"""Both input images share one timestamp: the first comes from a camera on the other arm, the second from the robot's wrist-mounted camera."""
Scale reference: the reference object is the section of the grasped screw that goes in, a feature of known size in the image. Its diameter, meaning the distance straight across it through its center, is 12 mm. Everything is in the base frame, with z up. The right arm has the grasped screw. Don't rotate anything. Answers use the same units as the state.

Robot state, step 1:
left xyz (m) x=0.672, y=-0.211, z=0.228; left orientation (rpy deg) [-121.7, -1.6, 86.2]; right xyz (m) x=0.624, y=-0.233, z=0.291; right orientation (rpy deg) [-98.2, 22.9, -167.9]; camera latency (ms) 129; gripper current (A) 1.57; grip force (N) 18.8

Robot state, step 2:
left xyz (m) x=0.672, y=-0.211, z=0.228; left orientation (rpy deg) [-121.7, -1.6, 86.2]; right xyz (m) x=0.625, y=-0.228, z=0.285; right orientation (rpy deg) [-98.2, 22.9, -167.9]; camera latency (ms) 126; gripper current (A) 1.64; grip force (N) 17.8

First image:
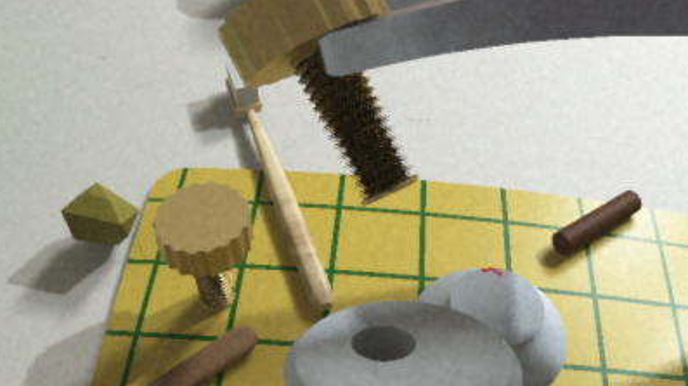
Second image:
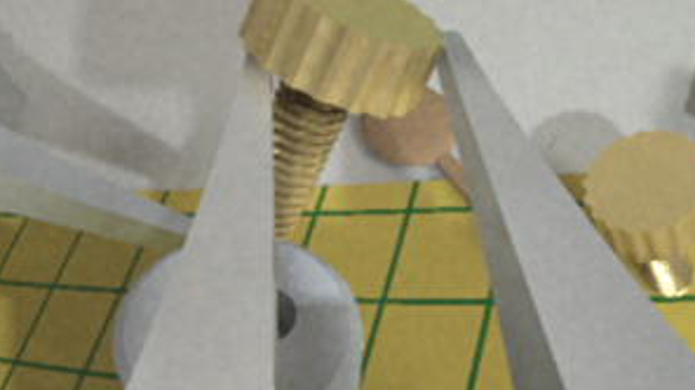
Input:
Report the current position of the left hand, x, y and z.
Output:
x=0.672, y=-0.211, z=0.228
